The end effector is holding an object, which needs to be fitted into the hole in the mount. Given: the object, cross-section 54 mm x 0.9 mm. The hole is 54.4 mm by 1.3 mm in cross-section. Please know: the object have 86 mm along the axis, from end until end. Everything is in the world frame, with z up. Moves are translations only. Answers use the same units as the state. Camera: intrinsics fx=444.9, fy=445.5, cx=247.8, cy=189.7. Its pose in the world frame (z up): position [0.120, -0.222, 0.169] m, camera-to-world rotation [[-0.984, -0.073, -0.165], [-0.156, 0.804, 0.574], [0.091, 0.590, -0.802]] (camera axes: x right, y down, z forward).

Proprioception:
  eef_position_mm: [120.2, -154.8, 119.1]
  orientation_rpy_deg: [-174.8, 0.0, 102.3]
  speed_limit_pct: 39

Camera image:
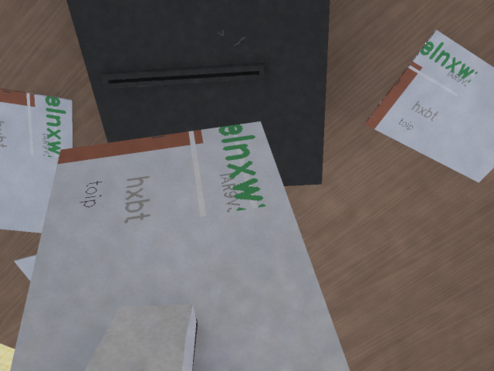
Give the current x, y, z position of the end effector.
[120.2, -154.8, 119.1]
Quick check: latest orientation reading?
[-174.8, 0.0, 102.3]
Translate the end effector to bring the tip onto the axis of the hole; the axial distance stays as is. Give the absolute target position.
[119.9, -152.6, 119.1]
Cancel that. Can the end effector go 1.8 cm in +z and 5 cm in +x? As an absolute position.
[170.2, -154.8, 137.1]
